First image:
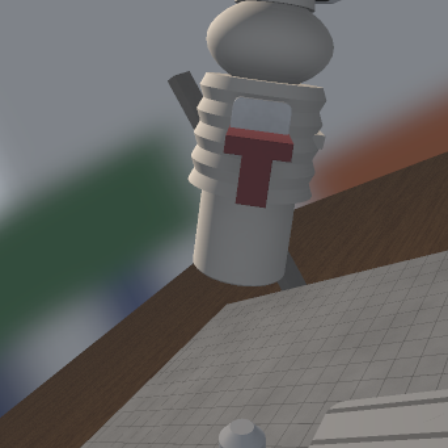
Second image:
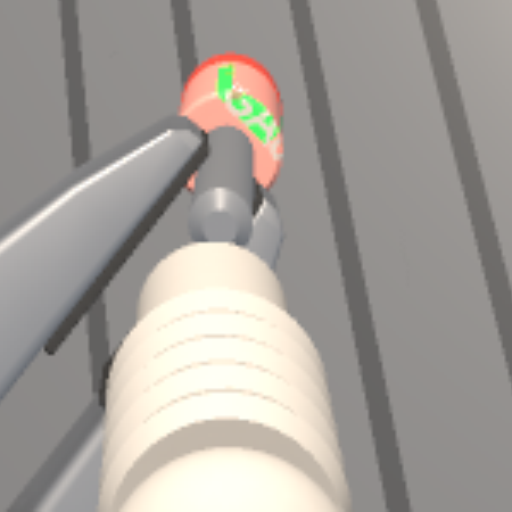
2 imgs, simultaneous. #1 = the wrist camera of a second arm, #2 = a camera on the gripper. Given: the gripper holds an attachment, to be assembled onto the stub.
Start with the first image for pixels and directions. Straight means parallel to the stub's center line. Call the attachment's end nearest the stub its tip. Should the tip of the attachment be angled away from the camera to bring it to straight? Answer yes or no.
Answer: no
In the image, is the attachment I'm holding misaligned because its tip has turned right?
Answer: No
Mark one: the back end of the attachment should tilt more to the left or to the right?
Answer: left
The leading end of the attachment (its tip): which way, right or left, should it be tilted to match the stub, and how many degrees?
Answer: Right, 9°
